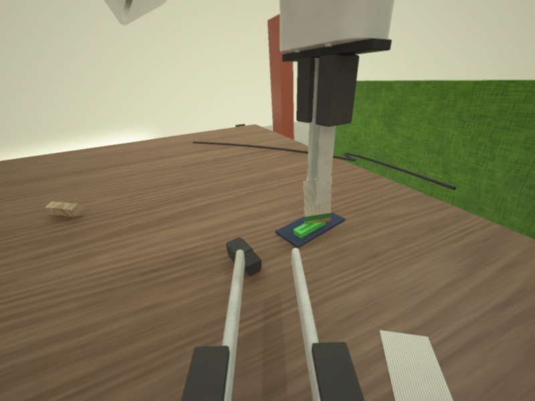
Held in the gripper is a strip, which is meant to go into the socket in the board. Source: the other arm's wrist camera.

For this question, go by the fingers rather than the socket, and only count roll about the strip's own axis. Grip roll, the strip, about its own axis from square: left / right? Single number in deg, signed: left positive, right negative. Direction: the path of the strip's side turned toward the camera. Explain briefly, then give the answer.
Across its tip, its midline runs from (305, 224) to (330, 220)
Square in the fingers, that would run from (307, 227) to (327, 217)
So it's rolled about 26° left
So: 26
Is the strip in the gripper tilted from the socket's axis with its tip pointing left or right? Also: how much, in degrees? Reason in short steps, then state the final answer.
Tip at (317, 222)
20 mm back along its center line: (317, 206)
If it were straight, that would be at (318, 206)
The difference has a component of 0.8 px left
At about 0.99 px/mm, that's 0.8 / 0.99 = 0.8 mm
Its upper end leans asin(0.8 / 20) = 2° that way, so its tip points right
So: 2 deg right
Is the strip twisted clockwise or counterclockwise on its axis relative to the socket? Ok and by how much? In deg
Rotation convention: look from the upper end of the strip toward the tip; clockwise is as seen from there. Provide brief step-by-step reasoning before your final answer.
Across its tip, its midline runs from (305, 224) to (330, 220)
Matched to the socket, that would run from (308, 227) to (326, 217)
So it's rolled about 31° clockwise
So: 31 deg clockwise
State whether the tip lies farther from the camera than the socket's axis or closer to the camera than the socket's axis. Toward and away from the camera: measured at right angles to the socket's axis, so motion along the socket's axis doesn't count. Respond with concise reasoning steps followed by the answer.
Tip at (317, 222), socket at (310, 224)
Gap along the axis ≈ 0.8 mm
Pushed straight in, it lands at (317, 223)
Its miss has a component of 2.0 px farther from the camera
Scale that way ≈ 0.52 px/mm
Offset = 2.0 / 0.52 = 3.8 mm
So: Farther
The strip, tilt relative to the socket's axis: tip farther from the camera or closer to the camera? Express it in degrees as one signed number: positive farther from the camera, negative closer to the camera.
1
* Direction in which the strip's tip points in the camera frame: [0.11, 0.87, 0.48]
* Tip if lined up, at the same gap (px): (310, 224)
